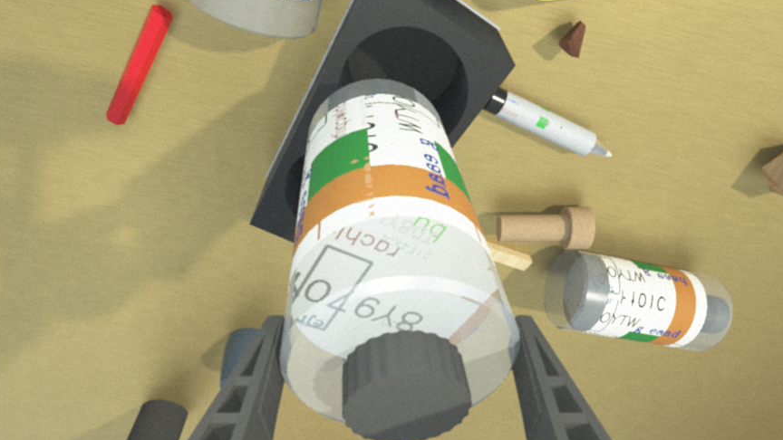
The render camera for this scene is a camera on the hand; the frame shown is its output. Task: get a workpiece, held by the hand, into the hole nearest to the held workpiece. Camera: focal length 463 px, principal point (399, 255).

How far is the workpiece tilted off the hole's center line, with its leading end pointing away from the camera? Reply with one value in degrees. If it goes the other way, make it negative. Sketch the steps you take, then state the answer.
Leading end at (376, 145)
50 mm back along its center line: (383, 206)
If it were straight, that would be at (372, 210)
The difference has a component of 3.9 px closer to the camera
At about 2.1 px/mm, that's 3.9 / 2.1 = 1.9 mm
Its rear end leans asin(1.9 / 50) = 2° that way, so its leading end points farther from the camera
=> 2

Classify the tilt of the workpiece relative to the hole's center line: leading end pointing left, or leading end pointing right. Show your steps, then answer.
Leading end at (376, 145)
50 mm back along its center line: (383, 206)
If it were straight, that would be at (372, 210)
The difference has a component of 11.8 px right
At about 2.62 px/mm, that's 11.8 / 2.62 = 4.5 mm
Its rear end leans asin(4.5 / 50) = 5° that way, so its leading end points left
=> Left

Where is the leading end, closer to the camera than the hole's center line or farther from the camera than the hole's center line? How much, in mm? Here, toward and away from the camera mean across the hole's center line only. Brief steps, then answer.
Leading end at (376, 145), hole at (403, 95)
Gap along the axis ≈ 29.4 mm
Pushed straight in, it lands at (378, 116)
Its miss has a component of 21.9 px farther from the camera
Scale that way ≈ 1.9 px/mm
Offset = 21.9 / 1.9 = 11.5 mm
=> Farther, 11.5 mm
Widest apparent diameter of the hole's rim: 130 px
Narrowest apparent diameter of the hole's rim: 126 px
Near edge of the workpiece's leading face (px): (377, 81)
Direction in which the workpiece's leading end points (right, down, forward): [-0.09, -0.65, 0.76]
